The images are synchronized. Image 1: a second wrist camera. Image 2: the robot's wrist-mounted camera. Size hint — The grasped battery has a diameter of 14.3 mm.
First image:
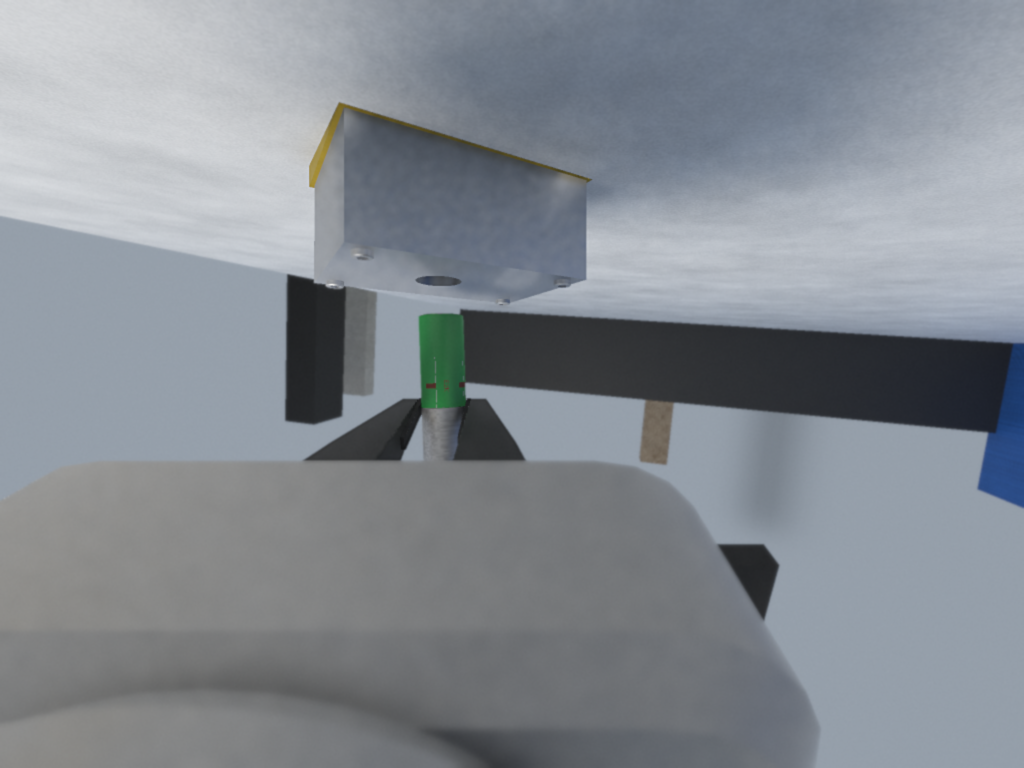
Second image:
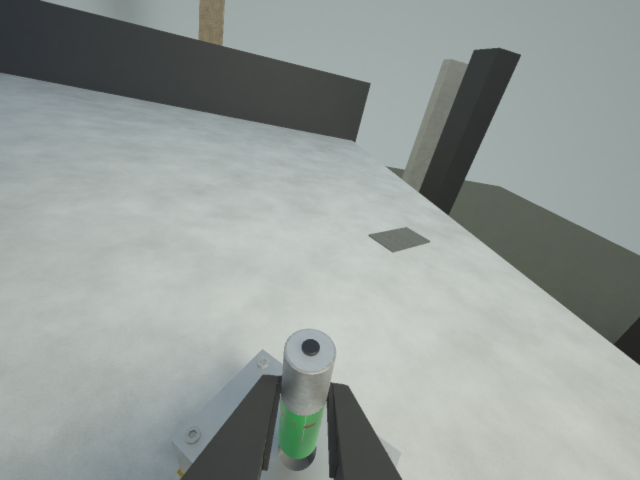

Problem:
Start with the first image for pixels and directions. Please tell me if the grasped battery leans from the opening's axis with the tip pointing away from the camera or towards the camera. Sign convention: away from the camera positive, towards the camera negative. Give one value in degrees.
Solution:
-1

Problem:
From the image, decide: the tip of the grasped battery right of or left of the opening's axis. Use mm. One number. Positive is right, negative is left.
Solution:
0.7

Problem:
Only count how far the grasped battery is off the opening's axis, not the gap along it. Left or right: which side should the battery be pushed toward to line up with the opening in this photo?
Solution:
left

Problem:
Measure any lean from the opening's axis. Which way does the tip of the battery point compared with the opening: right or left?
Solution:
Left

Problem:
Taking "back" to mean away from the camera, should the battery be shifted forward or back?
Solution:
back

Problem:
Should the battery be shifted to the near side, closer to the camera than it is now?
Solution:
No
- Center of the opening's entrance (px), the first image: (438, 281)
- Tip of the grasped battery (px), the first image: (440, 315)
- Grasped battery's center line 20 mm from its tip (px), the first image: (442, 377)
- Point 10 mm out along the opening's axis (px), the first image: (438, 312)
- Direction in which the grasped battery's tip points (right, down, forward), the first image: [-0.03, -1.00, -0.02]
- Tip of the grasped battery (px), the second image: (297, 436)
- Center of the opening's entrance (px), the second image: (297, 447)
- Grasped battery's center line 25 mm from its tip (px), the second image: (303, 398)
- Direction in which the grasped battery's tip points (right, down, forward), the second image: [-0.11, 0.84, 0.54]
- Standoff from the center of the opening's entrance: 11.2 mm
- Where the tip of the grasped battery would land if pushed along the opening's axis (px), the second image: (295, 449)
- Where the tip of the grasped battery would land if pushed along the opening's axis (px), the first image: (440, 280)
